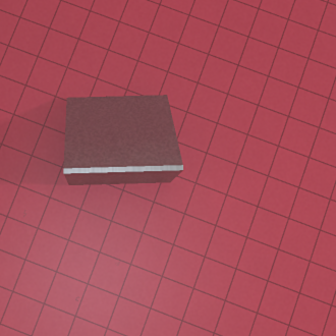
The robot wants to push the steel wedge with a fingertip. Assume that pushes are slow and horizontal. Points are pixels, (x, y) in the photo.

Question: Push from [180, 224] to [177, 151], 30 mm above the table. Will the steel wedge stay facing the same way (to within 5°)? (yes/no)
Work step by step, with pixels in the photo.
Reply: In the photo, it goes mostly up.
The center of mass is at [119, 147]. Projected to the push's height, it's at [121, 141].
The push's line passes right of the center of mass.
Pushing up, right of the center of mass, turns it counterclockwise.
Answer: no
